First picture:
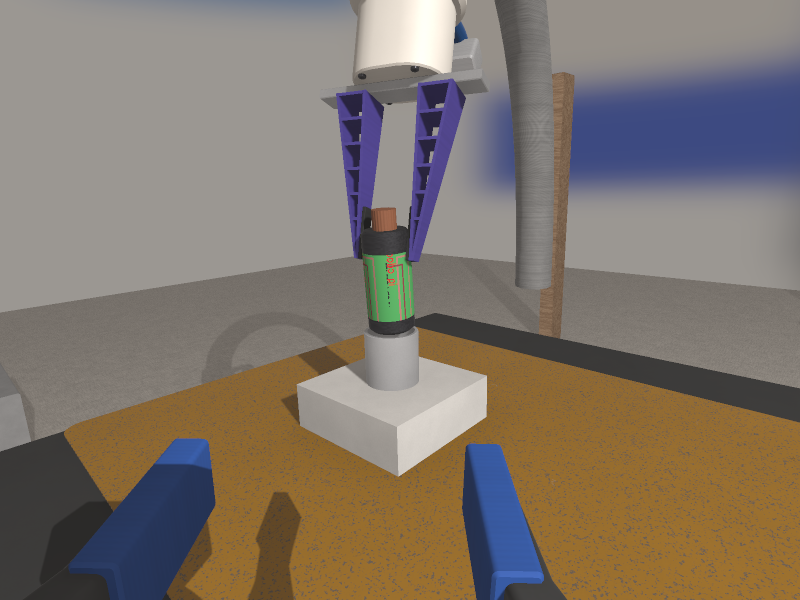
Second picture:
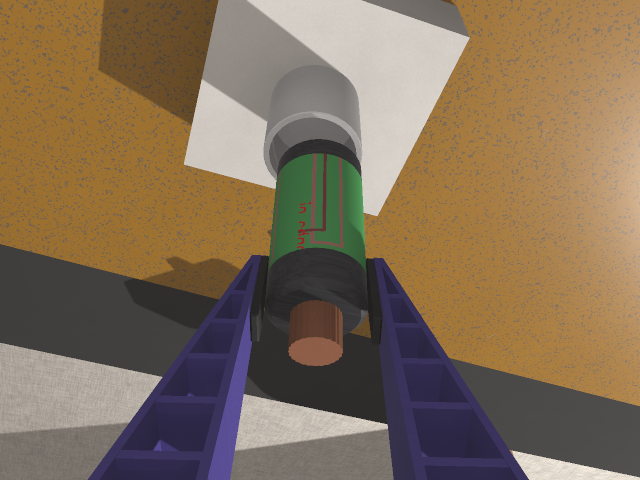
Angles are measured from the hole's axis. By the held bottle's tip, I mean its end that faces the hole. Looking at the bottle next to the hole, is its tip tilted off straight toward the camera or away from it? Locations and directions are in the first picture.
Its tip is tilted off away from the camera.

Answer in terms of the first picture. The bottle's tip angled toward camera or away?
away

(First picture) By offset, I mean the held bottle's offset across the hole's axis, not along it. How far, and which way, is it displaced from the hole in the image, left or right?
0.8 mm right

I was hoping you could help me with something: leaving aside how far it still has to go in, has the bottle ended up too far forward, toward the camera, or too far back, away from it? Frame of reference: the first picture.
forward

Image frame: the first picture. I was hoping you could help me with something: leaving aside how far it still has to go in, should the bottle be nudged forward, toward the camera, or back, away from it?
back

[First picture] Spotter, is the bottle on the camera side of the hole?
Yes

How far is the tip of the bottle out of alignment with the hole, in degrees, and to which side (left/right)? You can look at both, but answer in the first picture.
2 degrees, right

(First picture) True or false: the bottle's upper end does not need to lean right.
false

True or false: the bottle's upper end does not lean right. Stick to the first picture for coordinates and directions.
true
